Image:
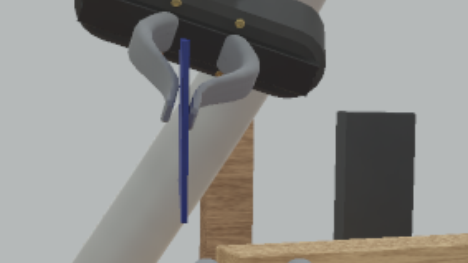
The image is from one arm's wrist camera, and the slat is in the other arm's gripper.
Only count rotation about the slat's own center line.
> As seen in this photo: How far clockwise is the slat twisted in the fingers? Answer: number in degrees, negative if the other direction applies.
-18
